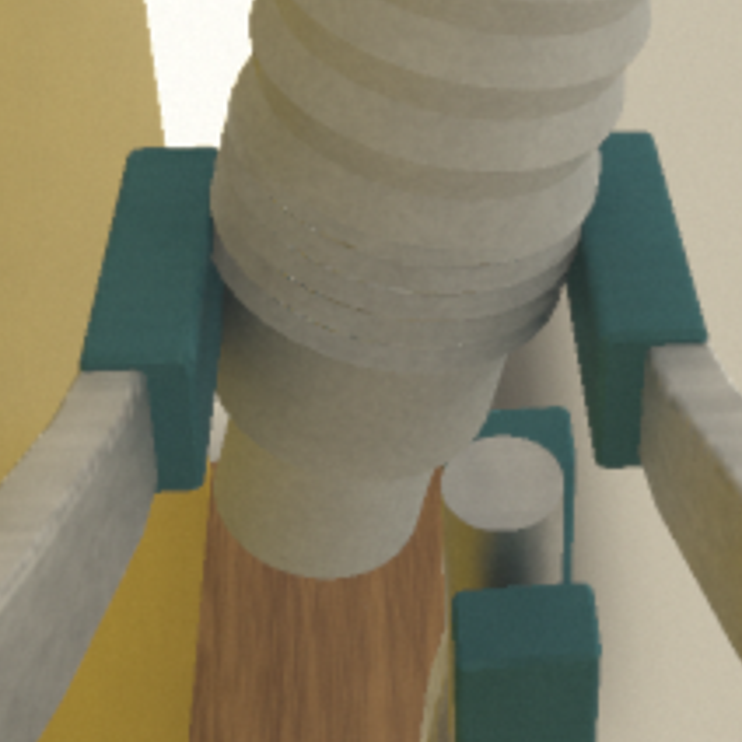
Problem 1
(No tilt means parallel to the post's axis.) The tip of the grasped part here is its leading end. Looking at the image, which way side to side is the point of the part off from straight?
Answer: Left

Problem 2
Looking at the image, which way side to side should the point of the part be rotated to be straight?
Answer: Right

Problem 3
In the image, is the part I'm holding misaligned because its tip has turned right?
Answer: No

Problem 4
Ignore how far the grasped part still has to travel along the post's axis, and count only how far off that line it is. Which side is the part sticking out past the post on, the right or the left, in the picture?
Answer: left

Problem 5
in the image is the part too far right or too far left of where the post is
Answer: too far left

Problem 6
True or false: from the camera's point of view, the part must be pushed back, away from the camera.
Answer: True

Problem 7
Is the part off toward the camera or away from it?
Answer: toward

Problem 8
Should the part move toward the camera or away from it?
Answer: away

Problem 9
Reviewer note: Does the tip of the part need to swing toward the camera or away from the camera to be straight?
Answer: The tip needs to swing 1.9° toward the camera.

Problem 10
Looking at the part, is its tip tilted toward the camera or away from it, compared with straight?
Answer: away
